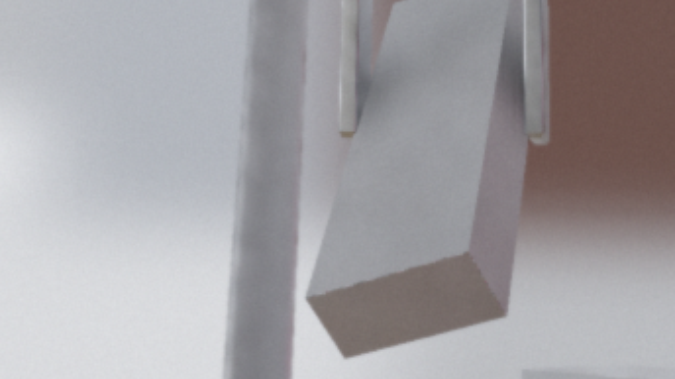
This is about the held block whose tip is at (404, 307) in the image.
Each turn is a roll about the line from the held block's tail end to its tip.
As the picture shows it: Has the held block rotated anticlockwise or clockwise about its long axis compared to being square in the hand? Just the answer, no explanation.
anticlockwise
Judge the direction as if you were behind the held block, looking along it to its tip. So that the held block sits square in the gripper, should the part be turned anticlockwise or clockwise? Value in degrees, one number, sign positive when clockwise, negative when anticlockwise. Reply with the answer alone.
-21
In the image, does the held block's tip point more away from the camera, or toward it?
toward
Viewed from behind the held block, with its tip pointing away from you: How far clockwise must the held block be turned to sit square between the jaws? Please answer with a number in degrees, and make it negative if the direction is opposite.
-21
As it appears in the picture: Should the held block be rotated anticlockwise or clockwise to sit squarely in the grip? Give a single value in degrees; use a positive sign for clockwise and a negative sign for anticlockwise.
+21
